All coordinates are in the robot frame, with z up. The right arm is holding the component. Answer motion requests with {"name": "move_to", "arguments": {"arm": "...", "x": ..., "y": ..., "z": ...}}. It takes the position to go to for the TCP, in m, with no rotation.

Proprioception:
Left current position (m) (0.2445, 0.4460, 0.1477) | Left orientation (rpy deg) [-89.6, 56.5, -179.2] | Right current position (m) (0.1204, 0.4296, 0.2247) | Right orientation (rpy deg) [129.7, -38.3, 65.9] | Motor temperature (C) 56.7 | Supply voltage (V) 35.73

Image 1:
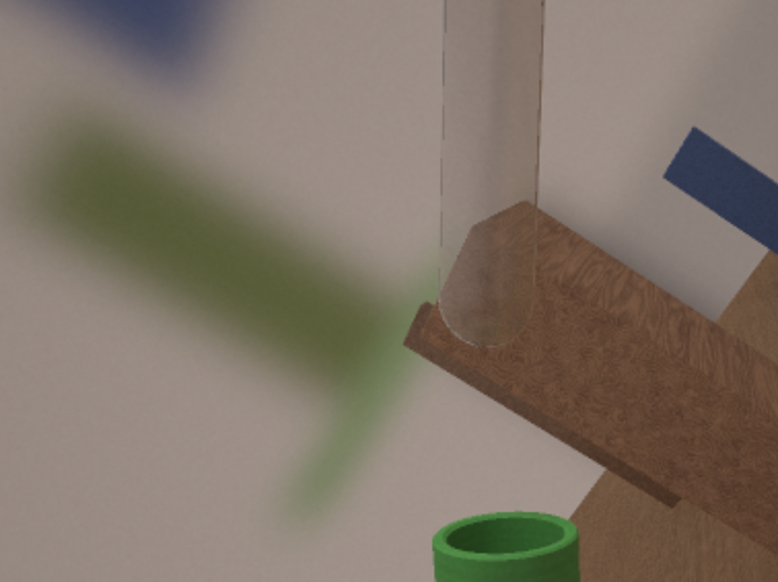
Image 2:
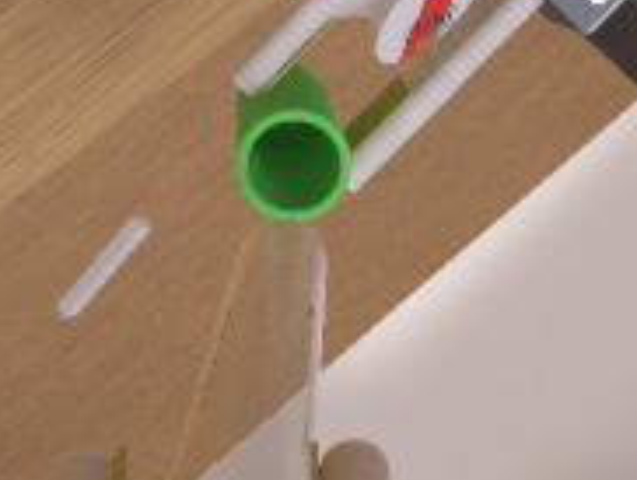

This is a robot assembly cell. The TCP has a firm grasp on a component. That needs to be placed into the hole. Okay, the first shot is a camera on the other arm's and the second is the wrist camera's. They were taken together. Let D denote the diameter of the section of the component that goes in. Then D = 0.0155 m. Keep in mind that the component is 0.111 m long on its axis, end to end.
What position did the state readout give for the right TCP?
(0.1204, 0.4296, 0.2247)
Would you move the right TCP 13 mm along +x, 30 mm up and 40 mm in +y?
{"name": "move_to", "arguments": {"arm": "right", "x": 0.1334, "y": 0.4696, "z": 0.2547}}
